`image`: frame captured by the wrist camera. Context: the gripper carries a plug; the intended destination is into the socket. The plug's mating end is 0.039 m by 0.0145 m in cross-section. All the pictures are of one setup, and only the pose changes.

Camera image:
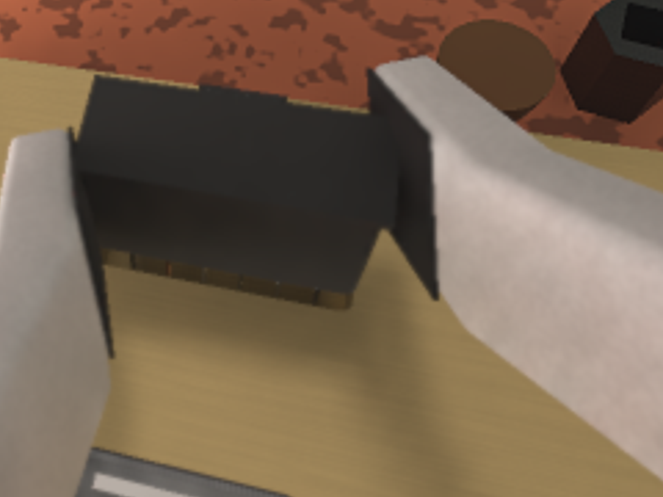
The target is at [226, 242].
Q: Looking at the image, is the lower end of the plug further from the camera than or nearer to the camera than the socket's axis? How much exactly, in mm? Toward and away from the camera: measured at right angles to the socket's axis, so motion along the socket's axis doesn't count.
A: nearer, 0.2 mm

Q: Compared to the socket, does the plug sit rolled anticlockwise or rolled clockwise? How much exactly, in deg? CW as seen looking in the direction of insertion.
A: 0 degrees

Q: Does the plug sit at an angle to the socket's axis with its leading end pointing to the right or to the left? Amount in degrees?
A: 0 degrees
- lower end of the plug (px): [227, 227]
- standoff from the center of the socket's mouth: 6.5 mm

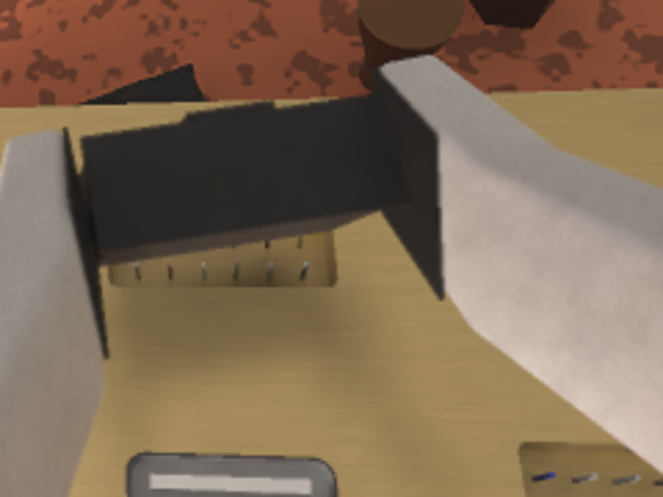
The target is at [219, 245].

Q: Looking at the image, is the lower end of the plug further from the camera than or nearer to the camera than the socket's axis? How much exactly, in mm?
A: nearer, 0.6 mm

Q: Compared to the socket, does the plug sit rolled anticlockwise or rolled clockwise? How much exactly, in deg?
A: anticlockwise, 11 degrees

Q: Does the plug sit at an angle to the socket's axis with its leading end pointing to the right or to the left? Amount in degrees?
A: left, 11 degrees
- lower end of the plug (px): [206, 203]
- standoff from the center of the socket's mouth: 23.1 mm

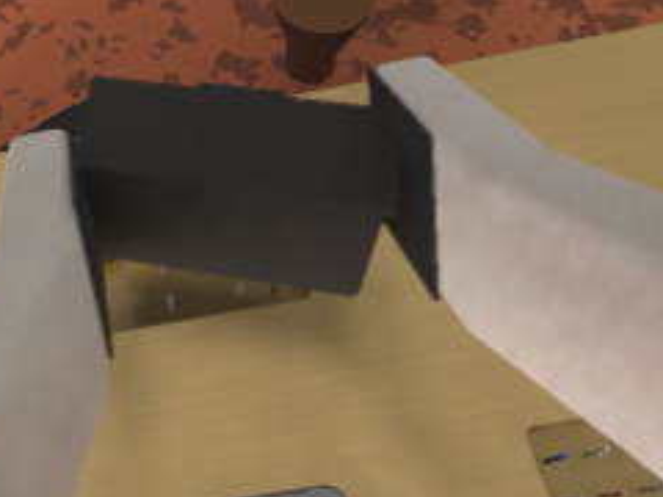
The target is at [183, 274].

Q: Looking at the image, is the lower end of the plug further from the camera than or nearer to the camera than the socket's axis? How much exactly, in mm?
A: further, 2.1 mm

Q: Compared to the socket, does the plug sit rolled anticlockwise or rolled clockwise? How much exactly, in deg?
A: clockwise, 20 degrees

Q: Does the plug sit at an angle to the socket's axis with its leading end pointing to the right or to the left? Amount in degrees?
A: left, 1 degree
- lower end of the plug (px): [228, 234]
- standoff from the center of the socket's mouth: 15.4 mm

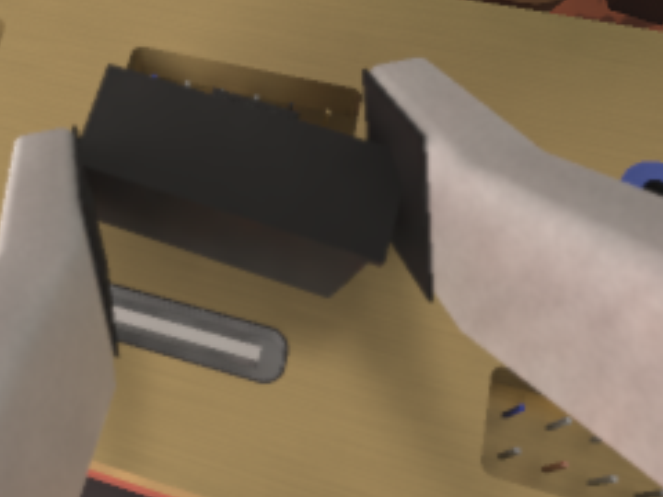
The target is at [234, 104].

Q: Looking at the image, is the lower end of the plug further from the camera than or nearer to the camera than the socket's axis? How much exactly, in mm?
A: nearer, 21.4 mm

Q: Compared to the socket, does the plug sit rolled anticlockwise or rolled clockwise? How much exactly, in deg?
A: clockwise, 3 degrees

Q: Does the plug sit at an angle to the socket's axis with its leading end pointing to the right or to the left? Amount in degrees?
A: left, 5 degrees
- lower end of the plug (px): [218, 214]
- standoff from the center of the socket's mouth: 4.7 mm

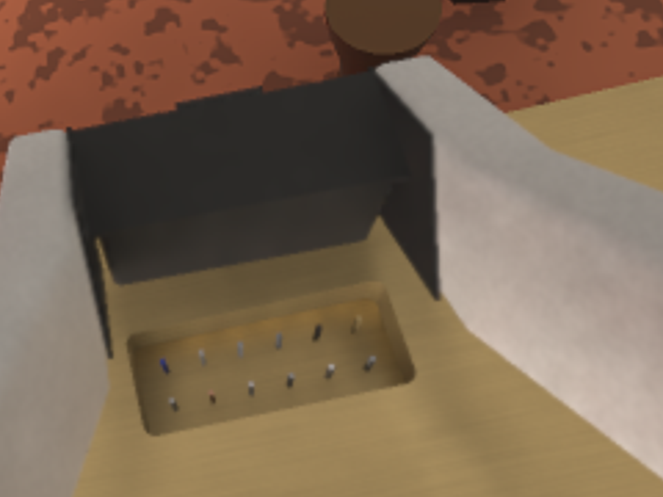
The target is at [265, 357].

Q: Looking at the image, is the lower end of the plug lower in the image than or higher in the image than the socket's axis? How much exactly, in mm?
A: higher, 20.3 mm

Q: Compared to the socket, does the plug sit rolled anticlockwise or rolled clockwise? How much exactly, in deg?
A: clockwise, 2 degrees

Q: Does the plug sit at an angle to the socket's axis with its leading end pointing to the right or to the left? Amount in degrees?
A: left, 2 degrees
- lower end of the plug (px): [229, 219]

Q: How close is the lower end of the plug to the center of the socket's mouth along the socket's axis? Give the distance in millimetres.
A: Hard to tell when looking along the axis: about 0 to 12 mm. A side view would help.

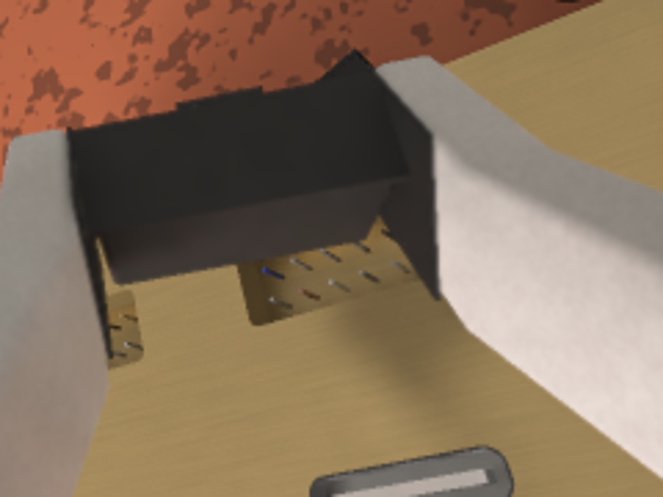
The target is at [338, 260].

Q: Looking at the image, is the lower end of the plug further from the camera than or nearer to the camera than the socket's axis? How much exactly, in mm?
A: further, 1.9 mm

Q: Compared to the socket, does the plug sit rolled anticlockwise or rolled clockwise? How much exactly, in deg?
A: 0 degrees

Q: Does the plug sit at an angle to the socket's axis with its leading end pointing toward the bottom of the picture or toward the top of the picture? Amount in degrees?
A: down, 18 degrees
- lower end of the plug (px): [229, 219]
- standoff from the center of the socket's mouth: 38.6 mm

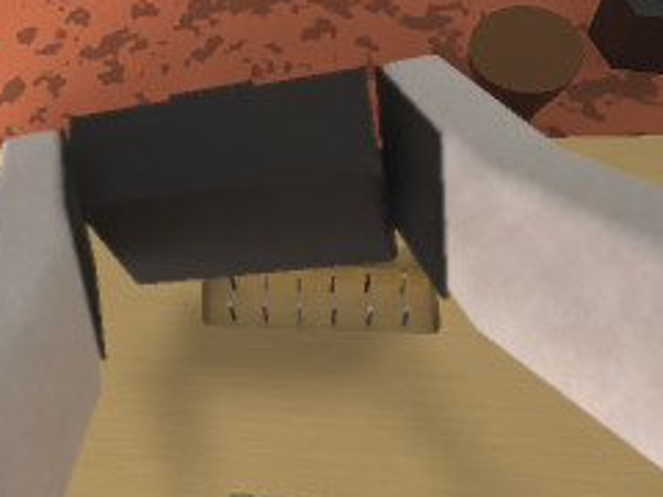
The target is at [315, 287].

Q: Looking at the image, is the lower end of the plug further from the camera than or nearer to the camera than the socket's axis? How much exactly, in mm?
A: nearer, 0.5 mm

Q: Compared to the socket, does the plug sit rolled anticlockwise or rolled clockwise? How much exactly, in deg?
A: anticlockwise, 3 degrees

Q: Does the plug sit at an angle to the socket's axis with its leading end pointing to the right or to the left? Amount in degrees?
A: right, 9 degrees
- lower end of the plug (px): [257, 230]
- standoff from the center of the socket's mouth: 29.0 mm

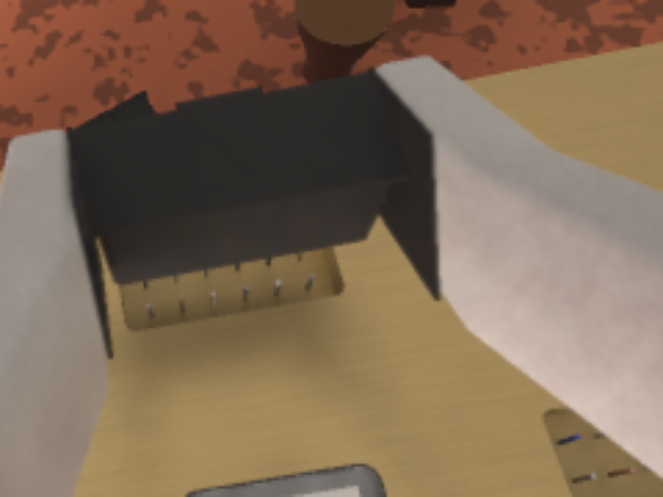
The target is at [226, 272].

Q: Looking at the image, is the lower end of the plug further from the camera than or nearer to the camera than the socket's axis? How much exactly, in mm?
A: 0.0 mm

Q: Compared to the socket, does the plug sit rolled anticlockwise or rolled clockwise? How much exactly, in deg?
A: 0 degrees

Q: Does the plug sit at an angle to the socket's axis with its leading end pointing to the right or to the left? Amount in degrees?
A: 0 degrees
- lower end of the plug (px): [229, 219]
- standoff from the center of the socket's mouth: 29.5 mm
